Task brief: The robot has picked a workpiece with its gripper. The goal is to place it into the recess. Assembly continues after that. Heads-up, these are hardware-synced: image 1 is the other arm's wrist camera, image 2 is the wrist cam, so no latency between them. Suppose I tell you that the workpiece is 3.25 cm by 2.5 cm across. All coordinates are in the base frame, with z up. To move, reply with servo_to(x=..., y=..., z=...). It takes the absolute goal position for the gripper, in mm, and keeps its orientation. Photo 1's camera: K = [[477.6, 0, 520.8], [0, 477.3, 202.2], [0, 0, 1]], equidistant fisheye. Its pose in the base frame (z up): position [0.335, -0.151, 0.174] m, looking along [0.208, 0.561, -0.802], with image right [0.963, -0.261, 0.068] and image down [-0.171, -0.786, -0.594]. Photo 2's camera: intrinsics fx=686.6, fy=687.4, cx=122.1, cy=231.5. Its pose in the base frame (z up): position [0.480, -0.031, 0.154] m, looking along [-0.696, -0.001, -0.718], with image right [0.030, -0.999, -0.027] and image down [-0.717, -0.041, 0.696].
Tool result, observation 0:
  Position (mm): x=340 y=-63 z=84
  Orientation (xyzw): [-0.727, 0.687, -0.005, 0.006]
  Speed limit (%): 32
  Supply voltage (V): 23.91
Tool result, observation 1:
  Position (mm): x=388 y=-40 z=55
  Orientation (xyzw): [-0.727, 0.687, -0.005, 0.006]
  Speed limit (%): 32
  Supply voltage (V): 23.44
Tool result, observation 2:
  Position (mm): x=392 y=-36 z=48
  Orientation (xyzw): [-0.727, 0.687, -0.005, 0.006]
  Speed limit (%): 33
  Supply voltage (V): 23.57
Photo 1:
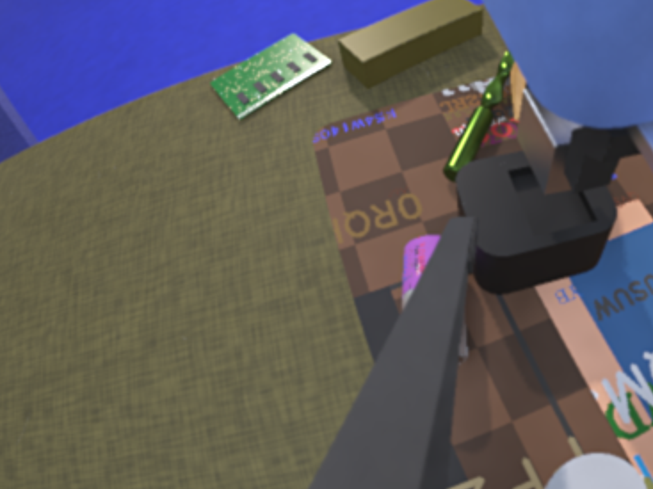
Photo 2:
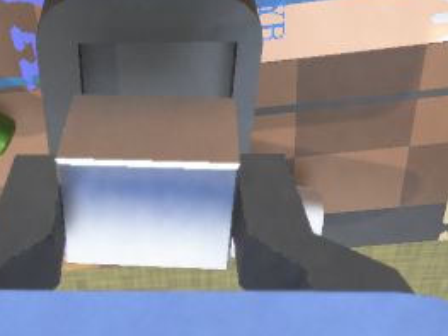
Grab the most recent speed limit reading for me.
33%
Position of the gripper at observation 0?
x=340 y=-63 z=84
